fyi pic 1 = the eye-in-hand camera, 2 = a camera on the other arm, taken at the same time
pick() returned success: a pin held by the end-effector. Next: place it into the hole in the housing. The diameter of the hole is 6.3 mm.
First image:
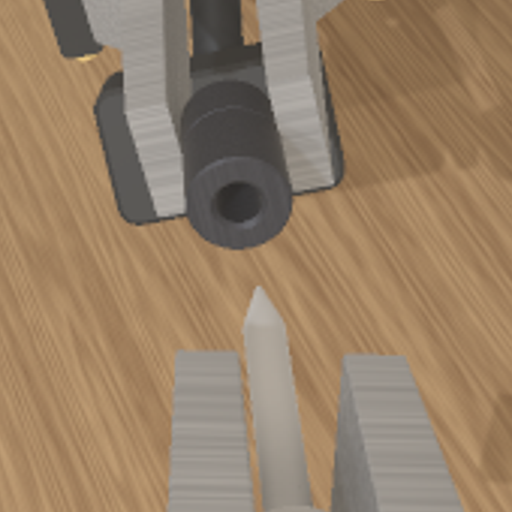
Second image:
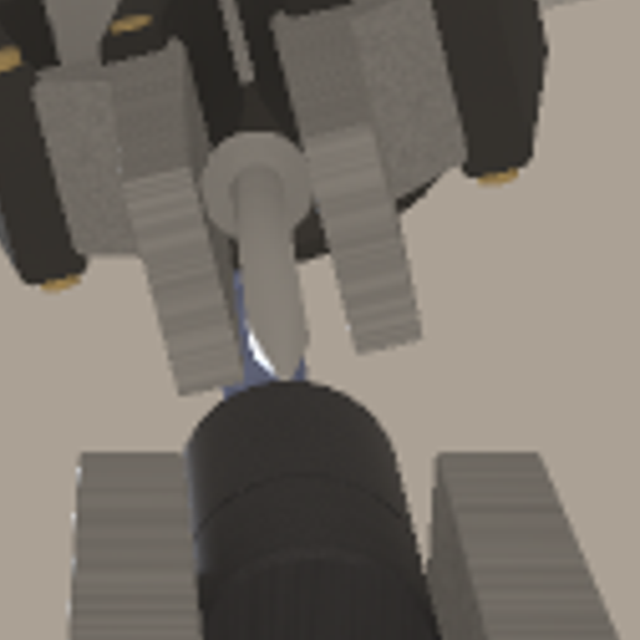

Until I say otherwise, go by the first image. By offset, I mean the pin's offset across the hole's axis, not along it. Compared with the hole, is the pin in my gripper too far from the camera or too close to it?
It's too close to the camera.

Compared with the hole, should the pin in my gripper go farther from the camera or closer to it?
It should go farther from the camera.

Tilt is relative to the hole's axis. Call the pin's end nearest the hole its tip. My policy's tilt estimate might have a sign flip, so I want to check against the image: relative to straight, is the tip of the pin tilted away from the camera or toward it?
The tip is tilted toward the camera.

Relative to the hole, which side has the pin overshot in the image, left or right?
Right

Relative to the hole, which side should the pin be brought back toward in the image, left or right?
Left
